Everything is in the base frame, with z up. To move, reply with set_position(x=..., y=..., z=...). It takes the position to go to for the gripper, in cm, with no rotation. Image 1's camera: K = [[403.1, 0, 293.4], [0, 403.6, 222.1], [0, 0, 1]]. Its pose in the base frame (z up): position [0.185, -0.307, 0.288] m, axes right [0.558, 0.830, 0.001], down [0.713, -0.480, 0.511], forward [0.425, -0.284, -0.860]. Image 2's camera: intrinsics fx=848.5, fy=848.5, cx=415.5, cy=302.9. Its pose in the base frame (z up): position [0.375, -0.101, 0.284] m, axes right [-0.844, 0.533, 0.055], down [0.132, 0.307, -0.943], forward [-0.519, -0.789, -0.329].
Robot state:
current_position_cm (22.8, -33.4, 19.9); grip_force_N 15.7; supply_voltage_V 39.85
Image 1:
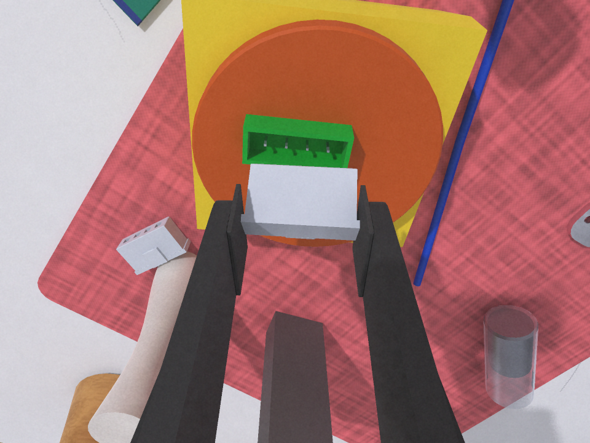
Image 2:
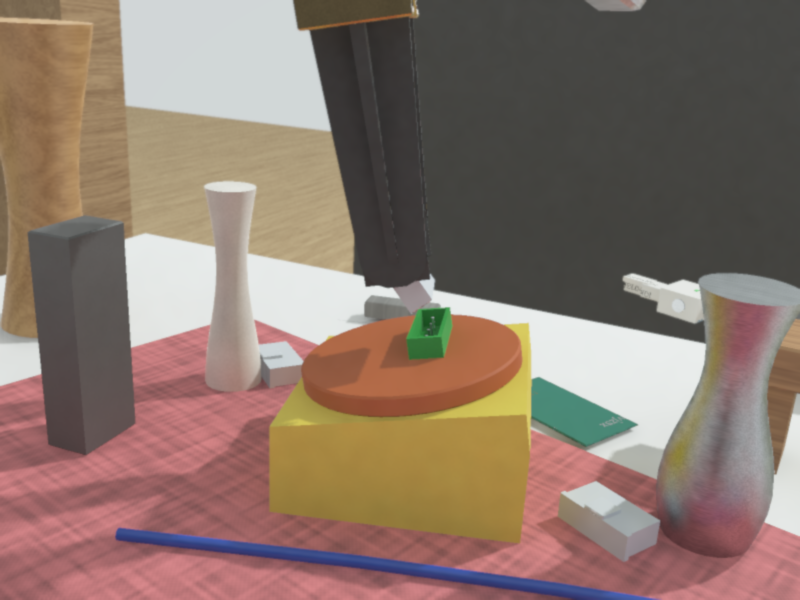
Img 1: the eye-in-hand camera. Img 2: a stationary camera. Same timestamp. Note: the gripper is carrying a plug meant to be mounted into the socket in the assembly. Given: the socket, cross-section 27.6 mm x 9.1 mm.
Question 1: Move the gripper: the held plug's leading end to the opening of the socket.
set_position(x=22.5, y=-33.4, z=18.9)
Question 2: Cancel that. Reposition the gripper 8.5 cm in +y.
set_position(x=22.8, y=-24.9, z=19.9)
